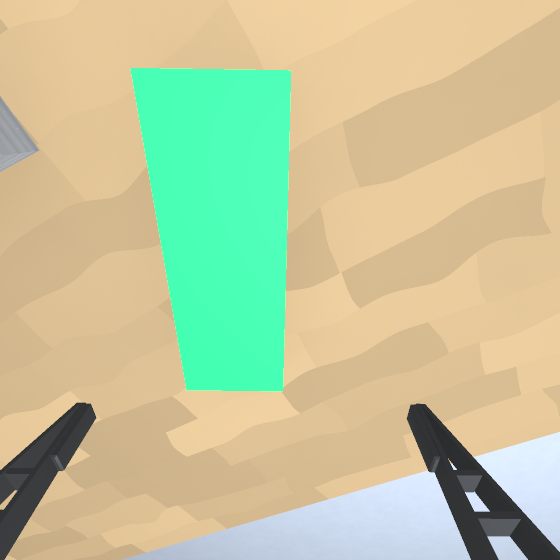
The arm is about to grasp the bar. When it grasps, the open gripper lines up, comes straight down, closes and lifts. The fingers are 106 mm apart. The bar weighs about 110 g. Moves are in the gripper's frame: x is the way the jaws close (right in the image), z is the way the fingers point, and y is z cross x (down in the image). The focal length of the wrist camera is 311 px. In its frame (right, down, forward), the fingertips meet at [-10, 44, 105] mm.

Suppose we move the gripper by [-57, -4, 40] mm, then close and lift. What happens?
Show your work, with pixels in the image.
Open fingertips: [13, 328] and [250, 329]
Their height above the table: 12 mm
Way in: a finger hits the bar at [251, 334].
Answer: A finger hits the bar on the way in.
